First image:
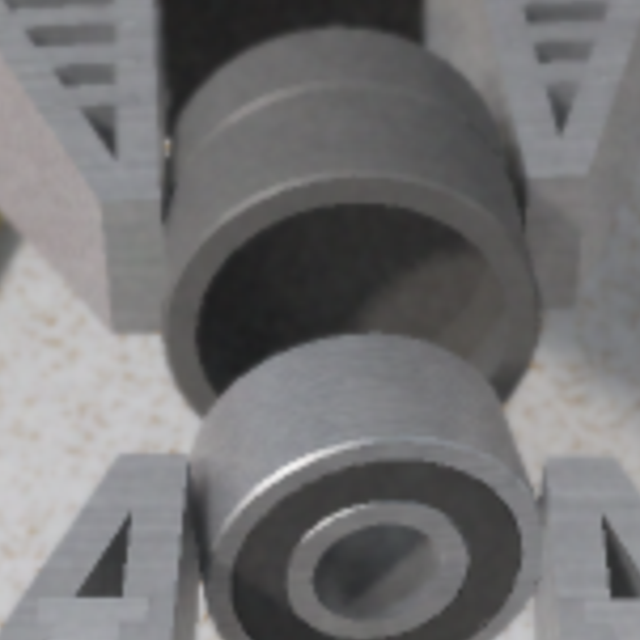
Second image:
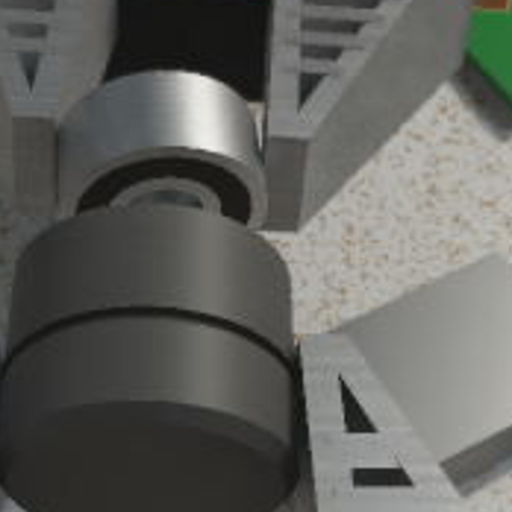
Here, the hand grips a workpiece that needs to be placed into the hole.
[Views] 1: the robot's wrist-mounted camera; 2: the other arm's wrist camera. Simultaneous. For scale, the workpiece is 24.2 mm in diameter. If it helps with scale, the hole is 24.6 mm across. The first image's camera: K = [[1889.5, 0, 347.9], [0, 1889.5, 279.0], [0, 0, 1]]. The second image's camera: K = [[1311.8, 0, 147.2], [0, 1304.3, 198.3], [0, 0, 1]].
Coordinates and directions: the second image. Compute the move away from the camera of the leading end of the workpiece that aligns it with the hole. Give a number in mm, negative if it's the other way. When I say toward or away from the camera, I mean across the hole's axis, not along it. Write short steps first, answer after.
The second image: leading end at (163,213), hole at (152,284)
The first image: leading end at (349,465), hole at (352,334)
Let g be the gap along the axis, d the offset away from the second image's camera, and s the offset to the right in the second image
s ≈ 1.1 mm
In the second image it looks 8.3 mm out along the axis: 0.83 g - 0.56 d = 8.3
In the first image it looks 9.6 mm out along the axis: 0.61 g + 0.79 d - 0.06 s = 9.6
Solving: g = 12.0 mm, d = 3.0 mm
Answer: -3.0

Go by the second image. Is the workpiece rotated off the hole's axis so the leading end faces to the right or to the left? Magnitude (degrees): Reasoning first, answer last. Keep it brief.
Leading end at (163,213)
10 mm back along its center line: (157,147)
If it were straight, that would be at (165,147)
The difference has a component of 8.4 px to the left
At about 8.33 px/mm, that's 8.4 / 8.33 = 1.0 mm
Its tail end leans asin(1.0 / 10) = 6° that way, so its leading end points to the right
Answer: 6° right

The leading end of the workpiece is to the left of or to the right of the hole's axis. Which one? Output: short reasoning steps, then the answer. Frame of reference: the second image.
Leading end at (163,213), hole at (152,284)
Gap along the axis ≈ 12.0 mm
Pushed straight in, it lands at (161,300)
Its miss has a component of 9.9 px to the right
Scale that way ≈ 9.19 px/mm
Offset = 9.9 / 9.19 = 1.1 mm
Answer: right
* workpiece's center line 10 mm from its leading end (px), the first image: (373,558)
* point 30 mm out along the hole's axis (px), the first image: (384,610)
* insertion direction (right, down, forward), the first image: [-0.07, -0.58, 0.81]
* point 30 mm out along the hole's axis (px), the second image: (158,82)
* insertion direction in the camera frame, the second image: [-0.03, 0.79, -0.62]
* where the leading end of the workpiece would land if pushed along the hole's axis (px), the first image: (339,364)

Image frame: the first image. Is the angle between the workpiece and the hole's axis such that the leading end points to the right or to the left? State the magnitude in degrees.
6° left
